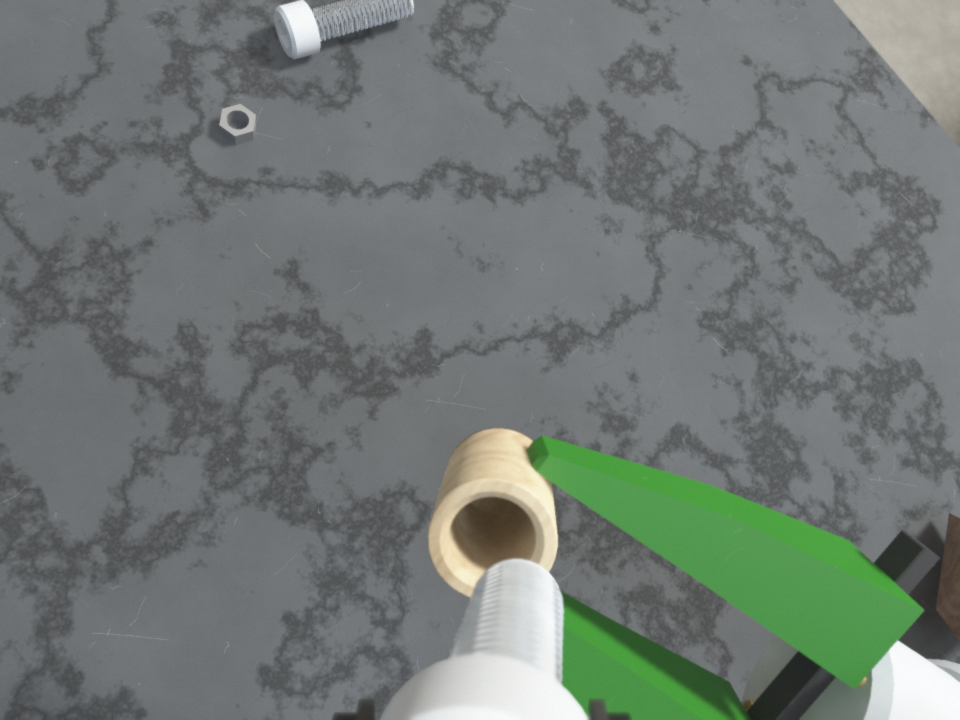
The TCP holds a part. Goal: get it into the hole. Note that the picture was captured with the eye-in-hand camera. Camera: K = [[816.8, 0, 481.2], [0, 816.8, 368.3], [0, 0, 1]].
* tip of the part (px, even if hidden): (517, 602)
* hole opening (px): (492, 541)
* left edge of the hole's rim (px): (448, 538)
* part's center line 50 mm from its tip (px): (497, 707)
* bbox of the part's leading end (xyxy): [476, 560, 559, 643]
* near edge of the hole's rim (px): (494, 499)
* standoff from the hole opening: 2.26 cm
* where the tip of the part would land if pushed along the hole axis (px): (518, 559)
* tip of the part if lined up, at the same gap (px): (488, 581)

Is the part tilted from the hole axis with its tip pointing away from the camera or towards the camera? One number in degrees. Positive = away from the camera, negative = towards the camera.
+7

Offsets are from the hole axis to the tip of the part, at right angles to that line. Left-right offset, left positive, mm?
-6.6 mm

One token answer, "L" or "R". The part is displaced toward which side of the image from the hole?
R

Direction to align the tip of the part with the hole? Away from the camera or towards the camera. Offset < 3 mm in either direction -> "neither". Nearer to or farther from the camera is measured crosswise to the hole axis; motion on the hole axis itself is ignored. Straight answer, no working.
towards

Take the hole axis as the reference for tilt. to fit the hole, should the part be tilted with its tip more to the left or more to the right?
left

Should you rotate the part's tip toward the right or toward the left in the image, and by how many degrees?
Toward the left, 4°
